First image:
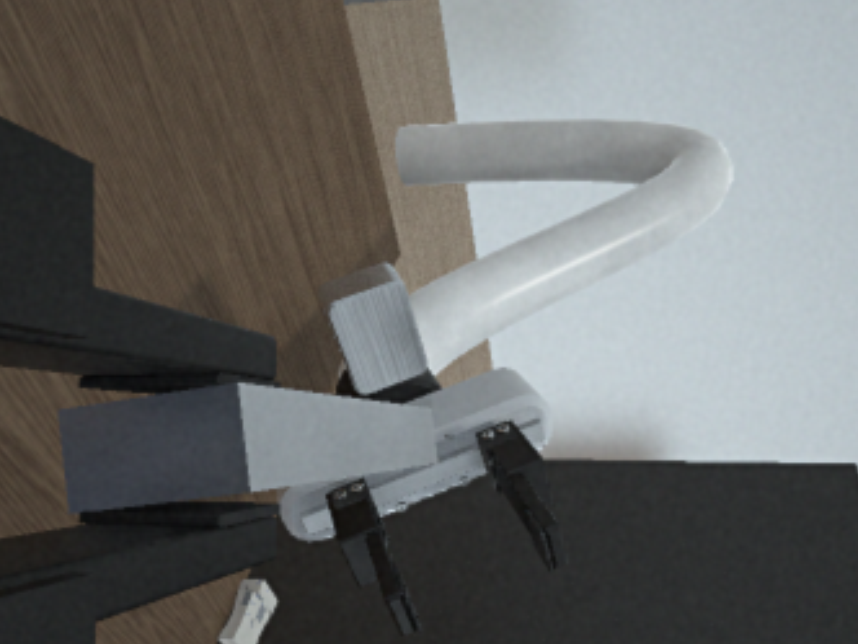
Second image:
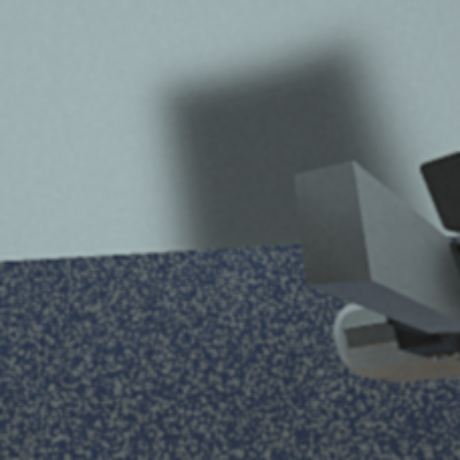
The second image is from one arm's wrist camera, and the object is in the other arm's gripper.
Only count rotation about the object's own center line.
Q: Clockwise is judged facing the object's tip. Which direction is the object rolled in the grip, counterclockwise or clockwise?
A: clockwise
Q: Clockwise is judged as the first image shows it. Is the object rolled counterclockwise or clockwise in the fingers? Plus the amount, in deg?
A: counterclockwise, 6.9°
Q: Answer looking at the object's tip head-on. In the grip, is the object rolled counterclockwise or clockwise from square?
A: clockwise
